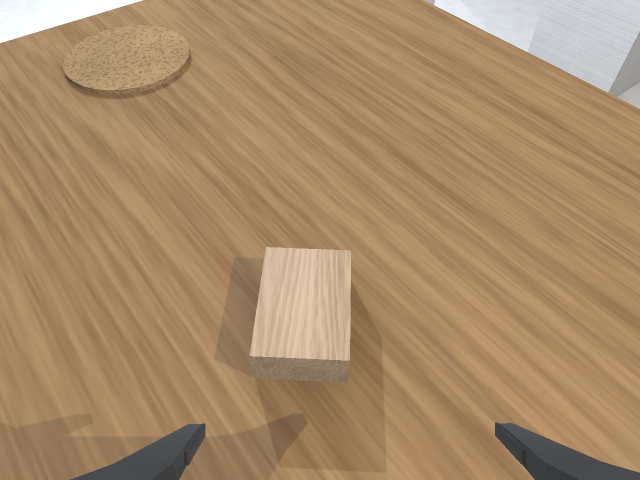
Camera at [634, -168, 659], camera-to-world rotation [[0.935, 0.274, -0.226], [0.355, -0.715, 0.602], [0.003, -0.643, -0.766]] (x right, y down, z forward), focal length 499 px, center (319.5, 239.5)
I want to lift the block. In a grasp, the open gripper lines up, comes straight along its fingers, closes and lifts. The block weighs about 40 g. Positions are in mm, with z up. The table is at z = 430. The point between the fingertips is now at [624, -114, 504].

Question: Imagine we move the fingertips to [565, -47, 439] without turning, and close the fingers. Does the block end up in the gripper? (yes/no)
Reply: yes

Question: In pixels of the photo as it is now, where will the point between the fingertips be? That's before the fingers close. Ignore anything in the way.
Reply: [276, 309]

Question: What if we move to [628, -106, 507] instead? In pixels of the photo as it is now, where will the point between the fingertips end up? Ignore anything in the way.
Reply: [370, 403]

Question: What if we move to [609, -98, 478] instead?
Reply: [323, 397]
